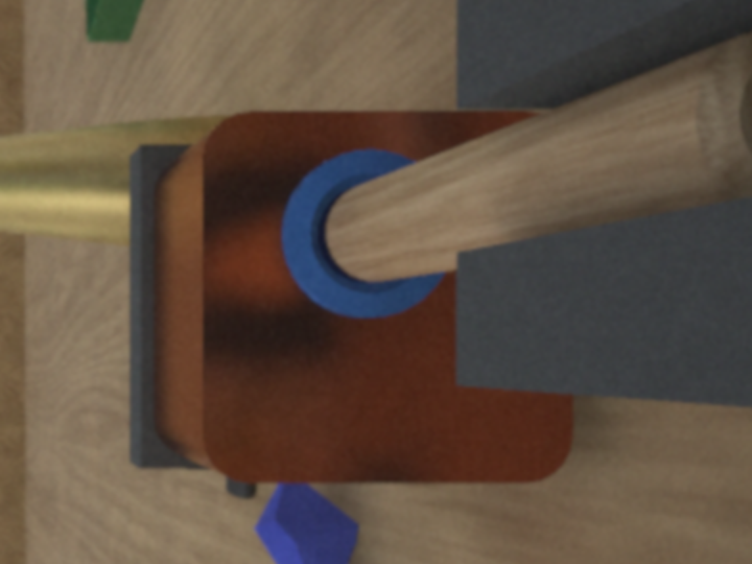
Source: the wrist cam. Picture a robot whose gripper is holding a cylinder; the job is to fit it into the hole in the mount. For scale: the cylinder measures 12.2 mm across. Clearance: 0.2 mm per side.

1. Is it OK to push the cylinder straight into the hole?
Yes. It's lined up and straight, so guide it straight in.

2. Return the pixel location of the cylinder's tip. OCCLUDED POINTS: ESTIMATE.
(370, 233)

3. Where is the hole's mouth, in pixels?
(370, 233)

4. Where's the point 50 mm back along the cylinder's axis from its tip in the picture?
(620, 166)

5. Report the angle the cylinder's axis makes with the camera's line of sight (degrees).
22.2°

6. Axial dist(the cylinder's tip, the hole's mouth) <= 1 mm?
yes

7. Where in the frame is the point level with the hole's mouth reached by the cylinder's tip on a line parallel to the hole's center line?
(370, 233)

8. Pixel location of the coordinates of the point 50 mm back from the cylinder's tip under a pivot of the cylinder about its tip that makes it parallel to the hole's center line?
(620, 166)
